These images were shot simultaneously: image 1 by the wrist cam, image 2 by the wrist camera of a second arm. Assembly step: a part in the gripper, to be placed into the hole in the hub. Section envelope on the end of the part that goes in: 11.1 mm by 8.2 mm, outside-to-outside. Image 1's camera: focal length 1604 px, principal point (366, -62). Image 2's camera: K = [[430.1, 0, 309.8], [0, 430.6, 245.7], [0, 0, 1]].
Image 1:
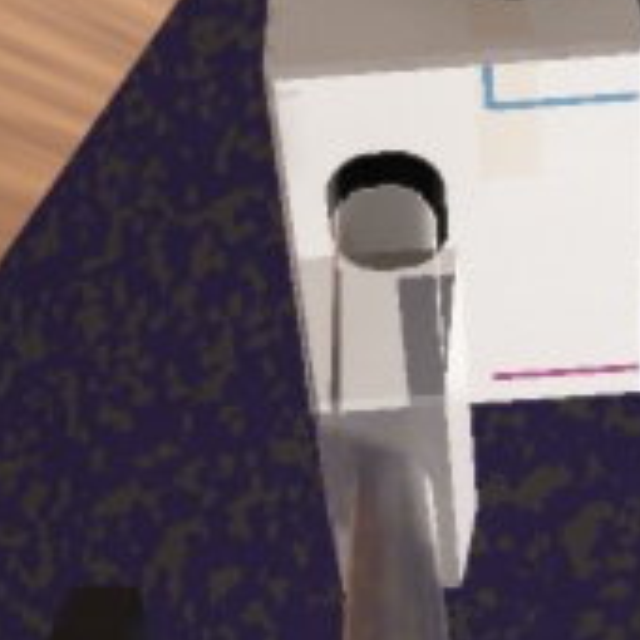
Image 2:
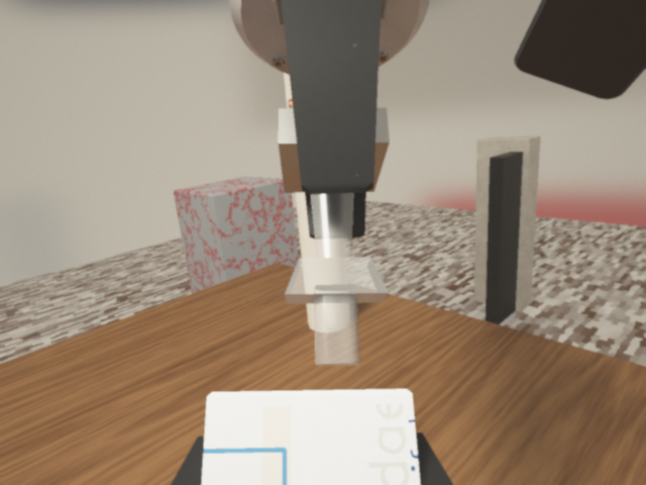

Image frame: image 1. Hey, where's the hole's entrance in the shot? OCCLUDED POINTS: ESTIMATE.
(387, 212)

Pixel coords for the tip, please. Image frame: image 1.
(385, 237)

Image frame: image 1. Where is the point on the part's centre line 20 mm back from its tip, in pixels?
(390, 423)

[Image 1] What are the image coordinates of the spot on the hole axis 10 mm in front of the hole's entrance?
(390, 292)

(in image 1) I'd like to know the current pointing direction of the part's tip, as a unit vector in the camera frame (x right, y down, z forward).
[-0.01, -0.50, 0.87]

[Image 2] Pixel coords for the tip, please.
(337, 364)

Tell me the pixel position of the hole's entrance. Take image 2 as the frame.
(327, 391)

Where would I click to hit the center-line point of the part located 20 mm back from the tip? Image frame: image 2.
(335, 286)

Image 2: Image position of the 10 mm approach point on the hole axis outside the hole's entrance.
(326, 349)

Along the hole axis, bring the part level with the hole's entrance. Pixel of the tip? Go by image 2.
(338, 391)

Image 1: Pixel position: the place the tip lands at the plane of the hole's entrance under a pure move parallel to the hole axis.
(383, 188)

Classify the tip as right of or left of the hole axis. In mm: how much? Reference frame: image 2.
3 mm right

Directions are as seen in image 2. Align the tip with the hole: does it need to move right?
no

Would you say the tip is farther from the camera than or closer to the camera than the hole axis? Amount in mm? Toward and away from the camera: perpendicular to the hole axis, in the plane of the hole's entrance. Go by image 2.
0 mm
